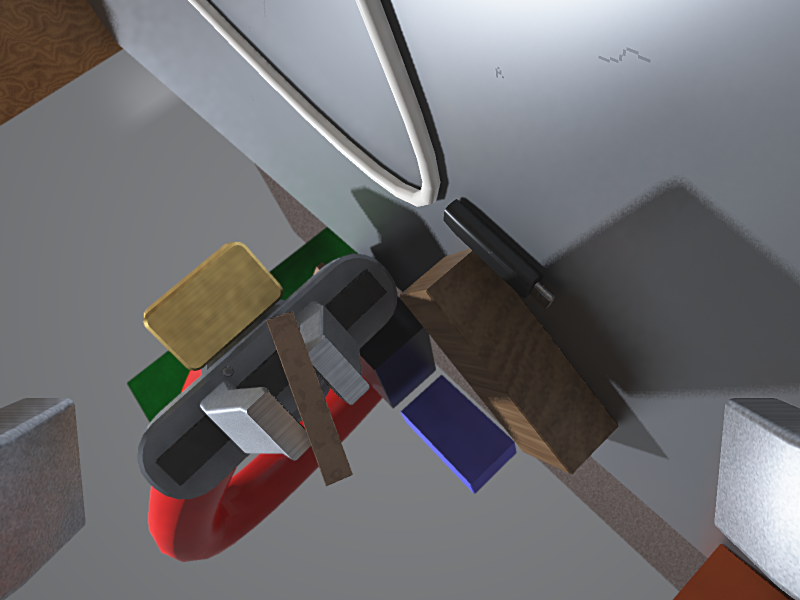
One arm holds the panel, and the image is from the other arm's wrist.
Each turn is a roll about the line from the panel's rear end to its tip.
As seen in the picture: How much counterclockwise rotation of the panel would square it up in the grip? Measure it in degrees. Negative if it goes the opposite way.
+23

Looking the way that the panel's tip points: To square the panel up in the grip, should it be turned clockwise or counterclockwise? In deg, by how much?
Clockwise, 23°

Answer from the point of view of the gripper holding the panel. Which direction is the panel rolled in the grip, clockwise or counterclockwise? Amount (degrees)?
Counterclockwise, 23°

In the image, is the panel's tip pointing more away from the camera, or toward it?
Toward
